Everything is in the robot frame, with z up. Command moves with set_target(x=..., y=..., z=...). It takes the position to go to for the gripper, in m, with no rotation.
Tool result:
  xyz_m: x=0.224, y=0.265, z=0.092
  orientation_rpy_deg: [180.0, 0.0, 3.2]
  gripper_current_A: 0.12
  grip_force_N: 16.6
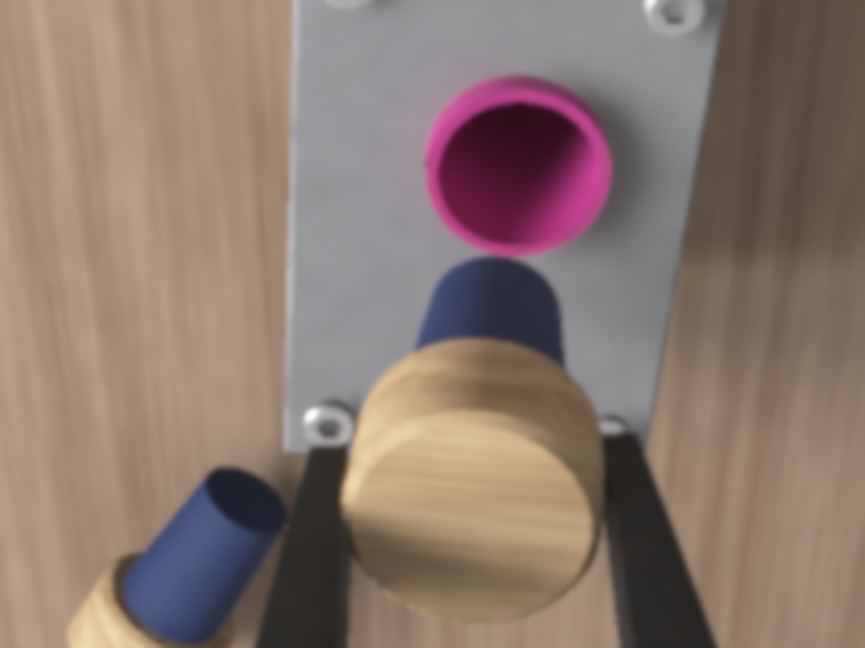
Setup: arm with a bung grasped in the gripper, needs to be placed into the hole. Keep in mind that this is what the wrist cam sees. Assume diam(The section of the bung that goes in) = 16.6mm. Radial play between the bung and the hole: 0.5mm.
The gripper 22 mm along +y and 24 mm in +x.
set_target(x=0.248, y=0.287, z=0.092)
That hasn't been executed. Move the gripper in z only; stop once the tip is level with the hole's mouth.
set_target(x=0.224, y=0.265, z=0.080)
